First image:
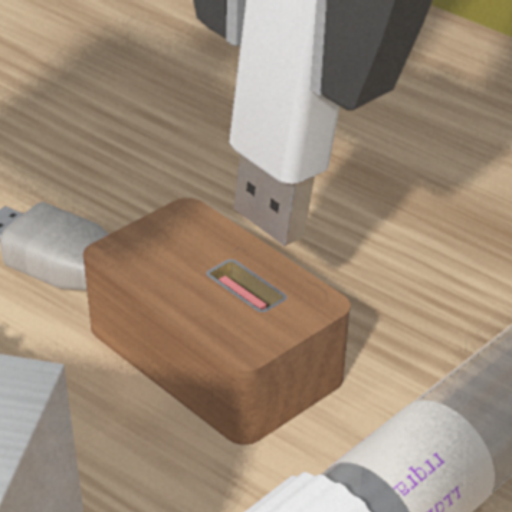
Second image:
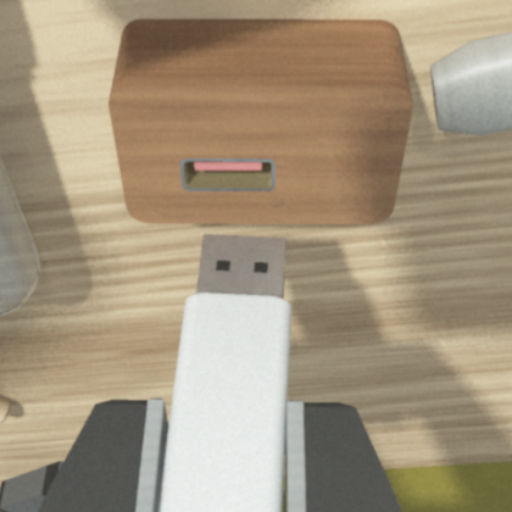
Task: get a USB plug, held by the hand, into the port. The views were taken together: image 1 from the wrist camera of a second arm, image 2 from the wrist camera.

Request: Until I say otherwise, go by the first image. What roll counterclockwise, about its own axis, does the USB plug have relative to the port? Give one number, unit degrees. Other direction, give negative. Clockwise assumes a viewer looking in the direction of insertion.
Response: 0

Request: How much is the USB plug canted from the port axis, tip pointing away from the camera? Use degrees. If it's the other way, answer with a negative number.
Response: -1

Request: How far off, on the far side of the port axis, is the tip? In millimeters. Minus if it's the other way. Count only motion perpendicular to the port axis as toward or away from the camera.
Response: 6.6

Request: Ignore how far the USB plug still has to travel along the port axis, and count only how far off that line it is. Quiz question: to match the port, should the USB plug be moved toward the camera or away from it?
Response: Toward it

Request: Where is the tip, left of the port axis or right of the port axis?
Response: right

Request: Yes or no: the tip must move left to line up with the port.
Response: yes

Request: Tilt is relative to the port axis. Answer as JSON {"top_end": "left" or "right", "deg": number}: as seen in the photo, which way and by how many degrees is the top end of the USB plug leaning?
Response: {"top_end": "right", "deg": 6}
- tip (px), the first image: (268, 223)
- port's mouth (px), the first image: (246, 285)
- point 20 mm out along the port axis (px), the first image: (247, 176)
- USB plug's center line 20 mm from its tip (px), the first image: (285, 108)
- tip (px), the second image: (245, 244)
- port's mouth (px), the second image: (228, 175)
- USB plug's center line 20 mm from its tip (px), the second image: (234, 363)
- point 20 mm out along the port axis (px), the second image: (224, 279)
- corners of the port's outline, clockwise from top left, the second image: (183, 161), (271, 161), (271, 188), (185, 188)
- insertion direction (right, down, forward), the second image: [0.00, -0.79, 0.61]
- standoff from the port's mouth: 7.1 mm
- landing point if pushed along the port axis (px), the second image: (245, 210)
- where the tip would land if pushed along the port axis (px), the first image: (267, 260)
